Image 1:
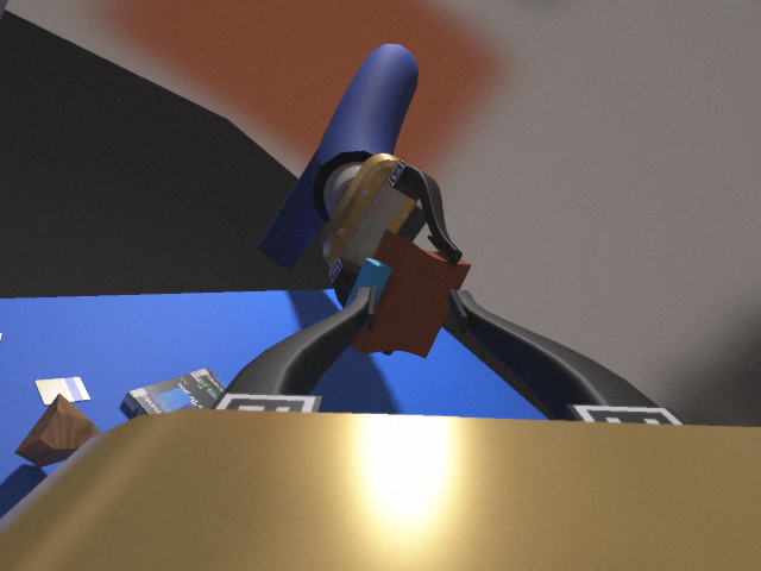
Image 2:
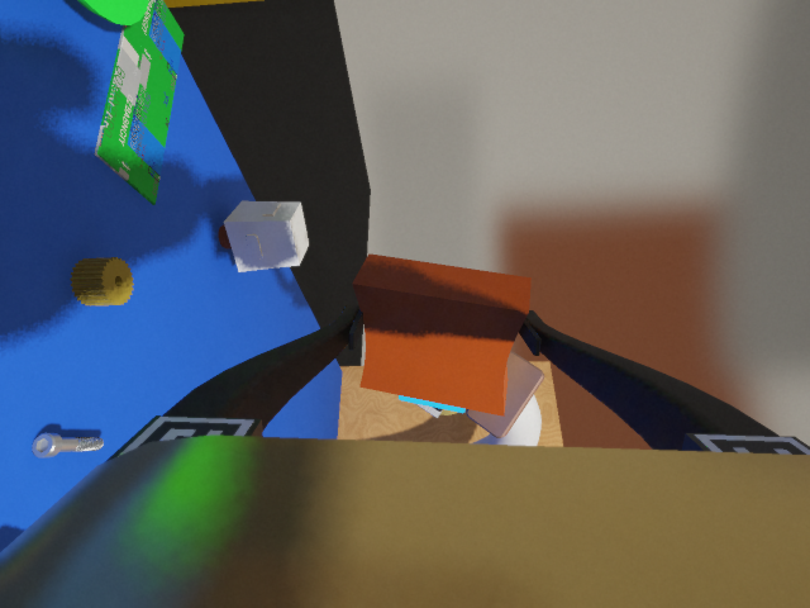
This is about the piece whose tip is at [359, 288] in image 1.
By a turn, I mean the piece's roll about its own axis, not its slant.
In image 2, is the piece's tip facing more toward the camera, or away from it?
away
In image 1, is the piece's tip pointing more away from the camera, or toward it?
toward
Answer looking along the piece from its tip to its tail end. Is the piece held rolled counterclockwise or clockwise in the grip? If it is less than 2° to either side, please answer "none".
counterclockwise
